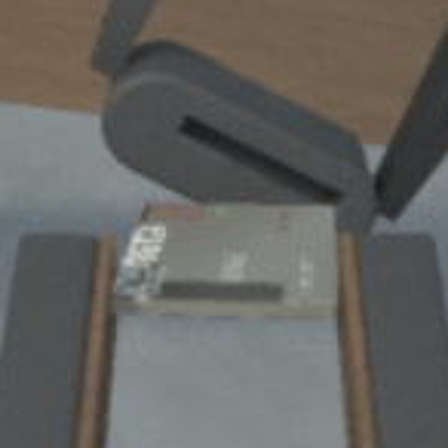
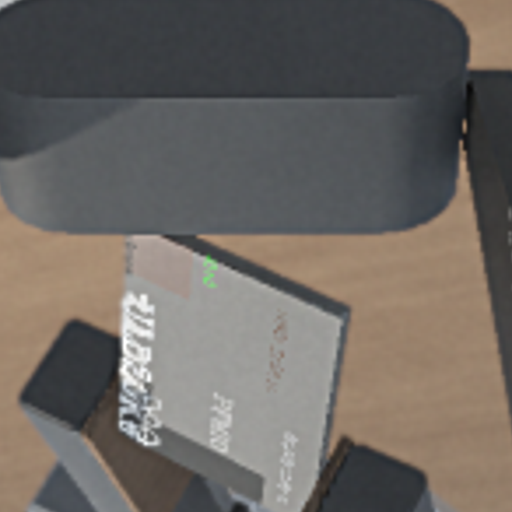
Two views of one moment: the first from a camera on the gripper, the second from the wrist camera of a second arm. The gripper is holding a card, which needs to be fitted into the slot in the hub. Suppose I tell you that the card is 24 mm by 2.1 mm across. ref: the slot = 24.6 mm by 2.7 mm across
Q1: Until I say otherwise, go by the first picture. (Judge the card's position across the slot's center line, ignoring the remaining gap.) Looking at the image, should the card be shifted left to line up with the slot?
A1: No

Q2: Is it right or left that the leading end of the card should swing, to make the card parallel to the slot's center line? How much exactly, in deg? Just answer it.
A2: left, 3 deg

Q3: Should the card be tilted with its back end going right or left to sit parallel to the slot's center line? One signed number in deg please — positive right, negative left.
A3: +3

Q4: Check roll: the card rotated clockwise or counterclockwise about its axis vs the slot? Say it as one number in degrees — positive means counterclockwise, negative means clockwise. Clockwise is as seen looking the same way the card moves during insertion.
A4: +29

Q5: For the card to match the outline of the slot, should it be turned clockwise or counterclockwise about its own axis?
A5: clockwise

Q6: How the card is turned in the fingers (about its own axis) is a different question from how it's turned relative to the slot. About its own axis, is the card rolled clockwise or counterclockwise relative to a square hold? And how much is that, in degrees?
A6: 0 deg

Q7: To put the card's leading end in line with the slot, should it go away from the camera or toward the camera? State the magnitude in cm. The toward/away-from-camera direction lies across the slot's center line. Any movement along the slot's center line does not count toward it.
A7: toward, 0.16 cm

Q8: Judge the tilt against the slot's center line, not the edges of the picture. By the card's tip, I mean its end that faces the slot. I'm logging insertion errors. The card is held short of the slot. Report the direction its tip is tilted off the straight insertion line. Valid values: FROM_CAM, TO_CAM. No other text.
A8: FROM_CAM

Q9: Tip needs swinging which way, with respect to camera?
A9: Toward the camera.
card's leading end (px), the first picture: [239, 211]
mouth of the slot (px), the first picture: [262, 166]
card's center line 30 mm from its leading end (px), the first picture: [224, 301]
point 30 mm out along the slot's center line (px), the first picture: [269, 264]
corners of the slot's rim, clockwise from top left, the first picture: [187, 117], [346, 197], [336, 213], [177, 133]
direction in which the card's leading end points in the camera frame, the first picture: [0.06, -0.09, 0.99]
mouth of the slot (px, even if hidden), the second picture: [253, 197]
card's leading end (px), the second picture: [236, 261]
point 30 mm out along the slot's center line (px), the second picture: [260, 410]
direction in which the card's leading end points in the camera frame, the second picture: [0.10, -0.78, -0.61]
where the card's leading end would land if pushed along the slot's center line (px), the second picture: [232, 174]
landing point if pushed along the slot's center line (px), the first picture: [239, 177]

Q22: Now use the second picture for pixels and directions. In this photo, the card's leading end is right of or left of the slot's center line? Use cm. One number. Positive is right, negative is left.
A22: -0.18

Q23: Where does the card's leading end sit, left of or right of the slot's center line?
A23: left
